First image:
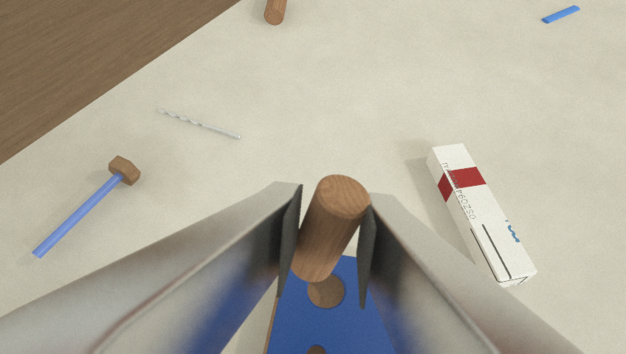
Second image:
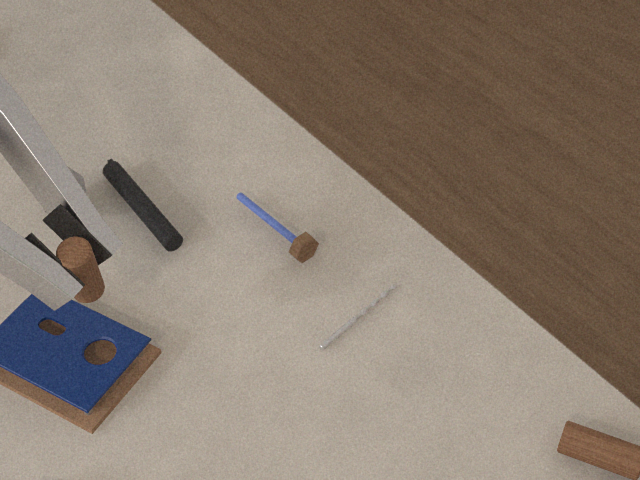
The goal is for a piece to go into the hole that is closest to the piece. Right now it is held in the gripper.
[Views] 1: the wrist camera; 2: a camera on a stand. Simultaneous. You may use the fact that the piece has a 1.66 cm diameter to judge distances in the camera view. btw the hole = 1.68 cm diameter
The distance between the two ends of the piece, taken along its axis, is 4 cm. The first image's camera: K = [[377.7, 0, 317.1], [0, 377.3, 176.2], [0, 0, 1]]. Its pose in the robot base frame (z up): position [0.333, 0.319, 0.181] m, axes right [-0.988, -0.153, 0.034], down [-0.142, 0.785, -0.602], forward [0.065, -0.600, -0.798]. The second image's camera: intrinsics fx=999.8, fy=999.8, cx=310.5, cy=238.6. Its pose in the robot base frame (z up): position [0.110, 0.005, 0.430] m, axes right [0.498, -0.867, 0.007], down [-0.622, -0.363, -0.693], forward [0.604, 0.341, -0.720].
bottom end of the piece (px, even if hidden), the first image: [310, 262]
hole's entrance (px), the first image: [325, 288]
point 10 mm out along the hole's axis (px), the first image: [327, 280]
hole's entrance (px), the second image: [100, 350]
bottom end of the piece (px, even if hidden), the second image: [88, 288]
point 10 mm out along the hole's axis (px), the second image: [97, 338]
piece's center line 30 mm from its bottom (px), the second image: [77, 260]
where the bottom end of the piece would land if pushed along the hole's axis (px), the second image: [99, 337]
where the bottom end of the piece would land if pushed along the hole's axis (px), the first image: [308, 298]
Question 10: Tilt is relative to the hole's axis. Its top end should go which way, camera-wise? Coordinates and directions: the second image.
Away from the camera.
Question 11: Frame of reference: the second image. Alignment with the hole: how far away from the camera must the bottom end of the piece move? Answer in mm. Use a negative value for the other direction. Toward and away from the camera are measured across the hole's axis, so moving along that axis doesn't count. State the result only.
-8.9
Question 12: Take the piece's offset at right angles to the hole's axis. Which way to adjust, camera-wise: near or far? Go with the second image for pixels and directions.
Near.
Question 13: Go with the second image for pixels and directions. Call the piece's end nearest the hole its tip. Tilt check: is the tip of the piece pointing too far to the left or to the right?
right
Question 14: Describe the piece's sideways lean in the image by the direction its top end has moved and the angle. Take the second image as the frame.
Left, 3.9°
